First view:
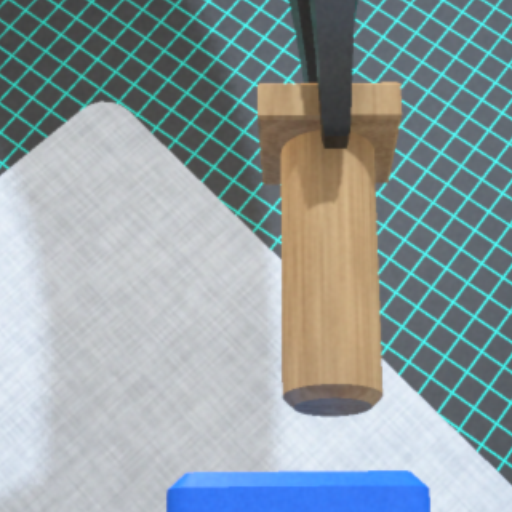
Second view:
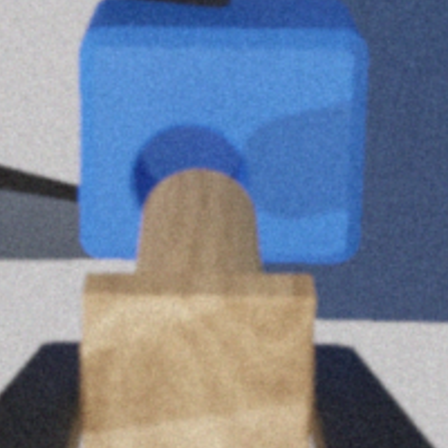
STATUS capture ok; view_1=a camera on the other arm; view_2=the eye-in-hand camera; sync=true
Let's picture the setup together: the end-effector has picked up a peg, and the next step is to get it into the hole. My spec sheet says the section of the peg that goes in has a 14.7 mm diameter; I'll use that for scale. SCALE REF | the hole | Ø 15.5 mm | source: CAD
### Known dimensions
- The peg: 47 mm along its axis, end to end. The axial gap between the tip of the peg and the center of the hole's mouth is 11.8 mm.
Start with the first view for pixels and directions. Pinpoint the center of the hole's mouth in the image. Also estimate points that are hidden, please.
(327, 487)
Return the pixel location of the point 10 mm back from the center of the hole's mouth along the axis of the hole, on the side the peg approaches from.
(326, 417)
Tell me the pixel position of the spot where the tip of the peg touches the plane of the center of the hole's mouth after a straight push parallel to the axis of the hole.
(334, 488)
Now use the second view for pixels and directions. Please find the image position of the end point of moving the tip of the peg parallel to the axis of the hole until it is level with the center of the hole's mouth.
(200, 188)
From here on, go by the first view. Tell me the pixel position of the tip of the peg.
(332, 407)
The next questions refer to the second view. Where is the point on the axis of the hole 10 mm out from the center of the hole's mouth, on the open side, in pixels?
(189, 207)
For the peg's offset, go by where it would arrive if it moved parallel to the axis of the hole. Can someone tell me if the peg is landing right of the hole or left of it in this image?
It's landing right of it.
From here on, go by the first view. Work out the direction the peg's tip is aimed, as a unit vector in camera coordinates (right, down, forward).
[0.01, 0.96, -0.29]
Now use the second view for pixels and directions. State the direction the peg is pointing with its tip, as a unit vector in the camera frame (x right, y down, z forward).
[0.00, -0.24, 0.97]
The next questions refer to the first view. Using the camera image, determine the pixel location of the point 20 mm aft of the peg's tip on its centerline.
(330, 279)
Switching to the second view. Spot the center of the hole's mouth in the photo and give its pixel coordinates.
(190, 181)
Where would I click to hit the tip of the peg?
(199, 219)
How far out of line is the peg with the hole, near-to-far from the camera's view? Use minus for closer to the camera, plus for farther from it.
+1.0 mm
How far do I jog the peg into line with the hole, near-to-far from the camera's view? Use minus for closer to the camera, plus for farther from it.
-1.0 mm
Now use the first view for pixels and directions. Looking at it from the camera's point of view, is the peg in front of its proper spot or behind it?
behind
